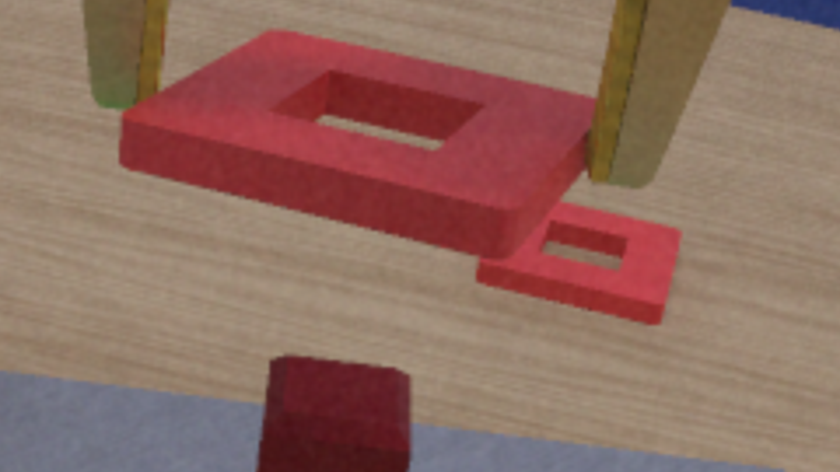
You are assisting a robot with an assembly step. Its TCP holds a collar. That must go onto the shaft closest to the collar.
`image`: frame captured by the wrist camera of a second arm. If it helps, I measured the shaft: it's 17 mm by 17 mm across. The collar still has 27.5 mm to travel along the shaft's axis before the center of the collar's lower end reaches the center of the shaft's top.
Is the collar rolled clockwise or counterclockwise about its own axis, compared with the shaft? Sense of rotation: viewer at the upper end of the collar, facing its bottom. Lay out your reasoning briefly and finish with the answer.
Across its bottom, its midline runs from (197, 114) to (561, 200)
Matched to the shaft, that would run from (179, 133) to (566, 178)
So it's rolled about 20° clockwise
Answer: clockwise
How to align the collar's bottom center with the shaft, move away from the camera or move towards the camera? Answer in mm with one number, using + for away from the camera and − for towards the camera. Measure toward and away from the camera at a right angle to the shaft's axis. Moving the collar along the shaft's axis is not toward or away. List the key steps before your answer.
Bottom at (373, 155), shaft at (341, 389)
Gap along the axis ≈ 27.5 mm
Pushed straight on, it lands at (343, 371)
Its miss has a component of 18.0 px away from the camera
Scale that way ≈ 4.3 px/mm
Offset = 18.0 / 4.3 = 4.2 mm
Answer: -4.2
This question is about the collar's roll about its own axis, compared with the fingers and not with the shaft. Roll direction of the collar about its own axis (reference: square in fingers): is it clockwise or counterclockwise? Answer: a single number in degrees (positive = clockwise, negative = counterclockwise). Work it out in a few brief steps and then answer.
Across its bottom, its midline runs from (197, 114) to (561, 200)
Square in the fingers, that would run from (179, 133) to (566, 177)
So it's rolled about 20° clockwise
Answer: 20
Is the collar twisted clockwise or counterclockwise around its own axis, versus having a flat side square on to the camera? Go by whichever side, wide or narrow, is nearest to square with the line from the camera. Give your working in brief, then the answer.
Across its bottom, its midline runs from (197, 114) to (561, 200)
Square to the camera, that would run from (180, 130) to (566, 181)
So it's rolled about 17° clockwise
Answer: clockwise
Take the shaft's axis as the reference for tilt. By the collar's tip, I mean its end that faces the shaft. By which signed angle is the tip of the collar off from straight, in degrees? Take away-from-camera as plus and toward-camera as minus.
-4°
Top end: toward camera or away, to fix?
toward
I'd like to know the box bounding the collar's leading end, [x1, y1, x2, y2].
[110, 70, 605, 265]
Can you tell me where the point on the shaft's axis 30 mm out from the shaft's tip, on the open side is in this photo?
(375, 148)
